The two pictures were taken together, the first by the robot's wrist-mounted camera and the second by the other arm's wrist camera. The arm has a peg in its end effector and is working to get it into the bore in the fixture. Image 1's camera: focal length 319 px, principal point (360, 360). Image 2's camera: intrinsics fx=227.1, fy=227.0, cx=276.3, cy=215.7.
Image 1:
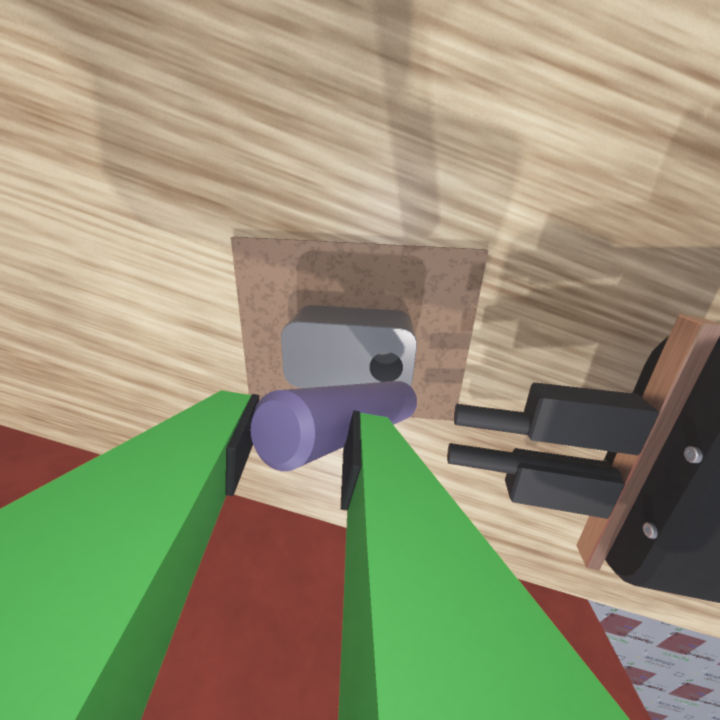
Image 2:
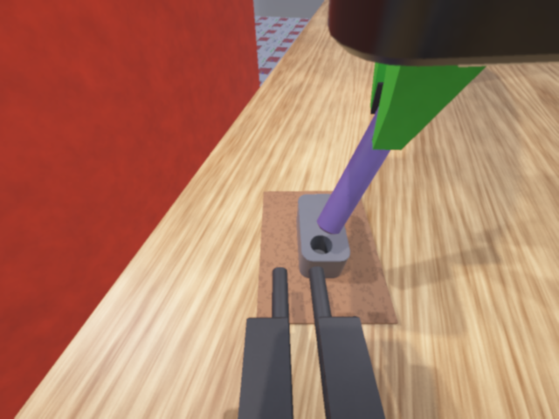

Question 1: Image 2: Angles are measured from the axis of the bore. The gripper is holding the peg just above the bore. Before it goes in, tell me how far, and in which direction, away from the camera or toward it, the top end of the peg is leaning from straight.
30 degrees, away from the camera
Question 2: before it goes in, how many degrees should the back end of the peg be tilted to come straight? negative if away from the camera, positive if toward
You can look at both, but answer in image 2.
+30°
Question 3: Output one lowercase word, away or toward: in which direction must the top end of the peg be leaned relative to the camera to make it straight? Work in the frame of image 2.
toward
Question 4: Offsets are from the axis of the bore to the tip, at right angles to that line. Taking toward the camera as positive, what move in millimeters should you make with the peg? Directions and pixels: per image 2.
-5.0 mm
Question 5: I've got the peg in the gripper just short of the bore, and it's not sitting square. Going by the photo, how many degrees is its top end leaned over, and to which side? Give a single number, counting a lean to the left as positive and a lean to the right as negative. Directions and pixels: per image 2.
-14°
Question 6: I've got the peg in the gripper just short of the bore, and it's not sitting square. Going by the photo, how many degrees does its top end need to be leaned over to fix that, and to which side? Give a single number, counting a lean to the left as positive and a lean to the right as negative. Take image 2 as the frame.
14°
